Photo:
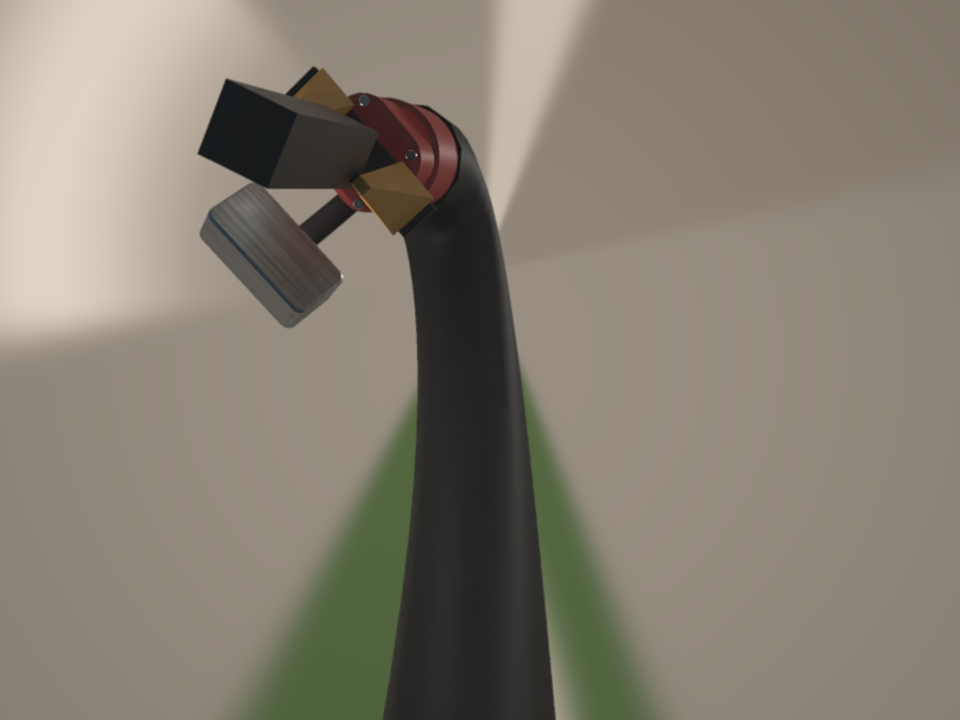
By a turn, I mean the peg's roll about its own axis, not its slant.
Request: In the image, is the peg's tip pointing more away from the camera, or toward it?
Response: Toward
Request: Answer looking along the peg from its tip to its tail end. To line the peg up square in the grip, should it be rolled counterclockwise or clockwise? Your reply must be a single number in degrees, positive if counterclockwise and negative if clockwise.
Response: -23
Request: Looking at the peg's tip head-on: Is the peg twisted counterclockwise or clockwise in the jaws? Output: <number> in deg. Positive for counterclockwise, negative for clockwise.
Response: +23
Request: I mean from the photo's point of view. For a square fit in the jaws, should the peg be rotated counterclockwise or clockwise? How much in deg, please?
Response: Clockwise, 23°
